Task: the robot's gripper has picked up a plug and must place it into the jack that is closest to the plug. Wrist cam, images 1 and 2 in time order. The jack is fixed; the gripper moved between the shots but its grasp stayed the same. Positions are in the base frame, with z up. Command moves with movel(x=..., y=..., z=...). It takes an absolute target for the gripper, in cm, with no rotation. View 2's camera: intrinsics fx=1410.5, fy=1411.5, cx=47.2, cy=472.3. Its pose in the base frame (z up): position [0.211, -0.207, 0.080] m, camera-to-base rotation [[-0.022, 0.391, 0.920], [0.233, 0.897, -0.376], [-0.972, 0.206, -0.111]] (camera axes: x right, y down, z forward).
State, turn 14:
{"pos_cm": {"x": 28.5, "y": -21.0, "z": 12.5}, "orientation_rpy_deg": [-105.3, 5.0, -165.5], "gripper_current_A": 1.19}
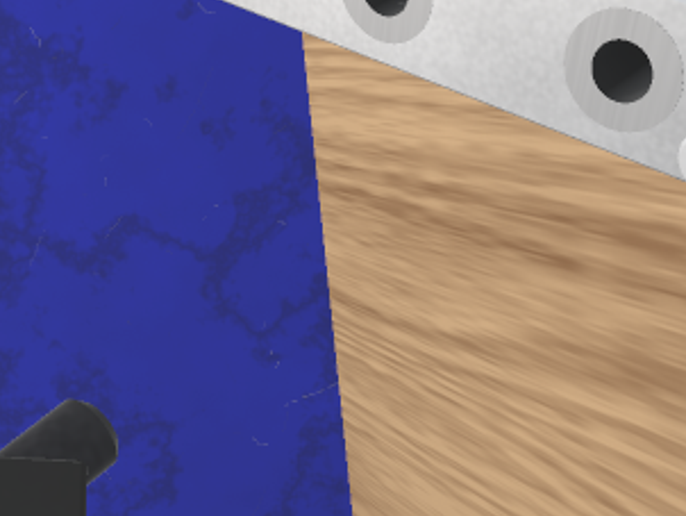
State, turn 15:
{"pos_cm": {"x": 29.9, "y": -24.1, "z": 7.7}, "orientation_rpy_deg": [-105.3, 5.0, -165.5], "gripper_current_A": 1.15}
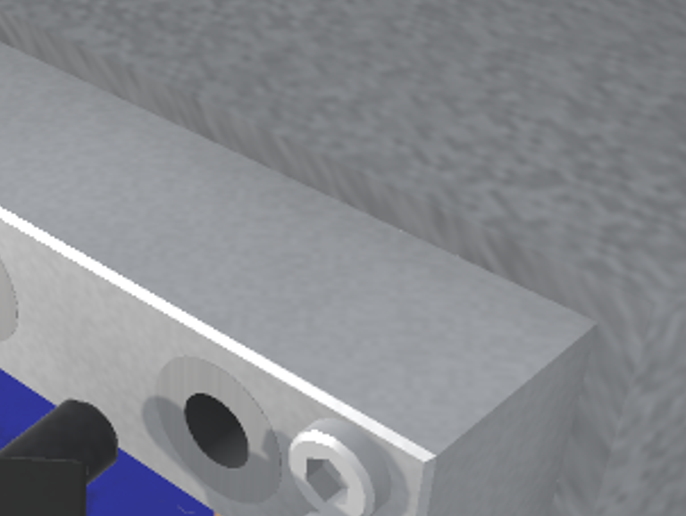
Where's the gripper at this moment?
{"x": 29.9, "y": -24.1, "z": 7.7}
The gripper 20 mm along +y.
movel(x=29.9, y=-22.1, z=7.7)
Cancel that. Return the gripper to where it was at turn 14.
movel(x=28.5, y=-21.0, z=12.5)
